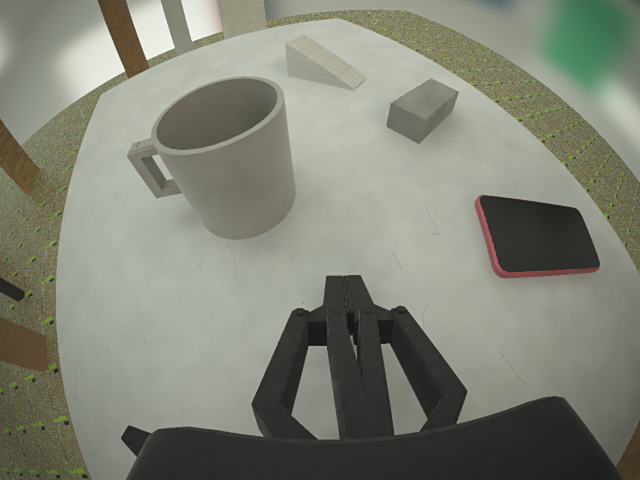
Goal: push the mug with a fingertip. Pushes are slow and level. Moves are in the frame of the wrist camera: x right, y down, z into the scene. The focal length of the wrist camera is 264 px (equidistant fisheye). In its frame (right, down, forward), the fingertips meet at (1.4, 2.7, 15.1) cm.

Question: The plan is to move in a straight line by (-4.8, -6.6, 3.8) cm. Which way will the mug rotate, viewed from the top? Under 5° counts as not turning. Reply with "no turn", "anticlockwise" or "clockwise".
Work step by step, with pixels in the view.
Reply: The push goes from (343, 285) to (273, 186).
In the view, it goes mostly up.
The center of mass is at (225, 165). Projected to the push's height, it's at (235, 190).
The push's line passes right of the center of mass.
Pushing up, right of the center of mass, turns it counterclockwise.
Answer: anticlockwise

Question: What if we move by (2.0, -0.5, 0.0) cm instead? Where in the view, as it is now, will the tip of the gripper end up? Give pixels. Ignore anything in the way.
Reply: (377, 276)

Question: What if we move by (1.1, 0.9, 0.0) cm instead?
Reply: (361, 299)

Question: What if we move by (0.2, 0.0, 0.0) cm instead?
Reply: (347, 285)
